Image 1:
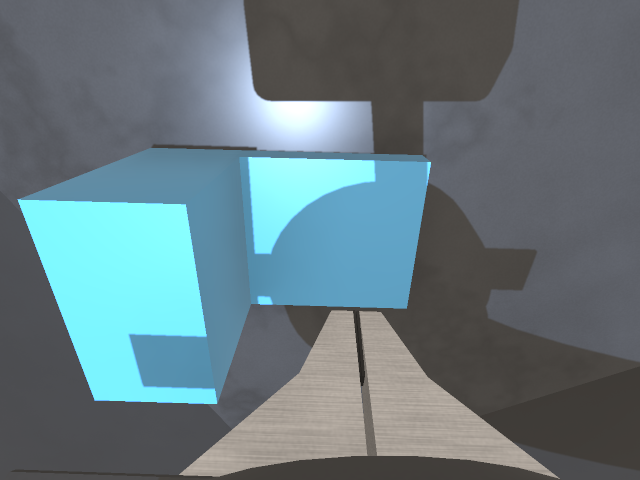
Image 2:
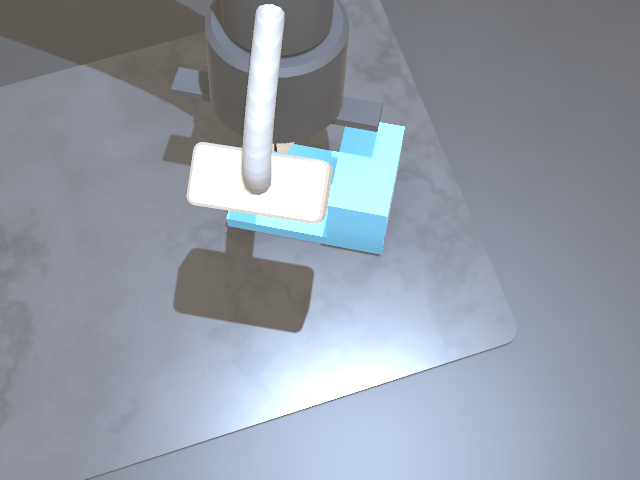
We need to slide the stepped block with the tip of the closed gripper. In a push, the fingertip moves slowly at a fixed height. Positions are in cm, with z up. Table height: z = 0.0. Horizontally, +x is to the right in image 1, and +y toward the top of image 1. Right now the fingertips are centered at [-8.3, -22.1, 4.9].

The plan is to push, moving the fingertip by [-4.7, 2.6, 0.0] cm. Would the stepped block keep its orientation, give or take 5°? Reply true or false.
false
